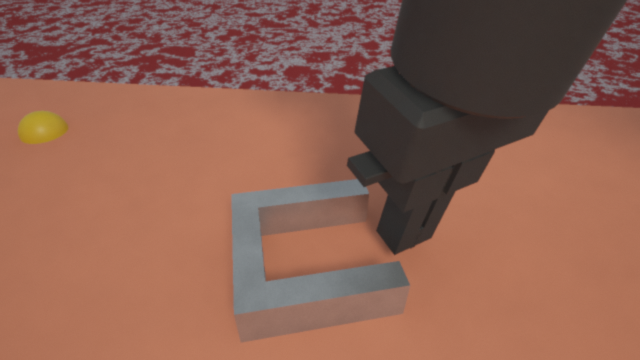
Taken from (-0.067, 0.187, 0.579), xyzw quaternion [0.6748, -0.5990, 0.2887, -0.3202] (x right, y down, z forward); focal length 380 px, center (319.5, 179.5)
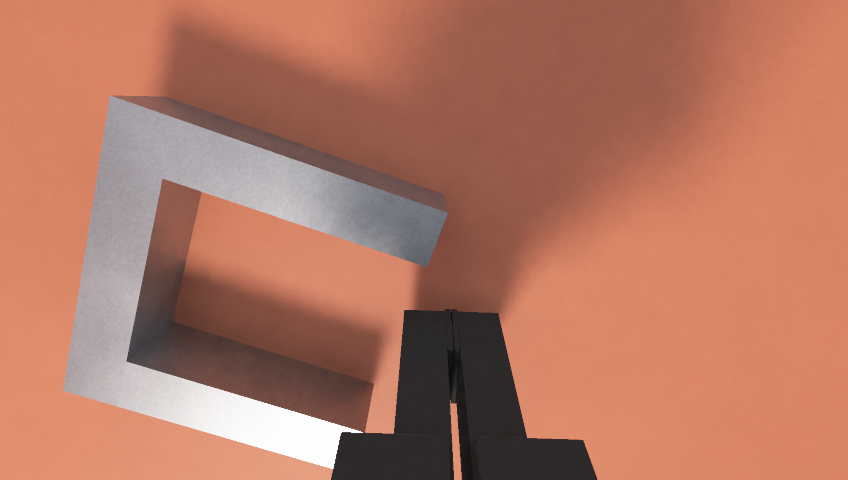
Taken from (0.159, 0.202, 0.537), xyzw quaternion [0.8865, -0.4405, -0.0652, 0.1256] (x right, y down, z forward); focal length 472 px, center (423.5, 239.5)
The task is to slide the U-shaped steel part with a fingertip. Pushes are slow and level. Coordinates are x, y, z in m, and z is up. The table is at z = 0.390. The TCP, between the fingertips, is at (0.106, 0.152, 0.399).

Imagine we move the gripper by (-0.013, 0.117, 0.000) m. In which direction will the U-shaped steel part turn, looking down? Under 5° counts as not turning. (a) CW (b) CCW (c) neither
b
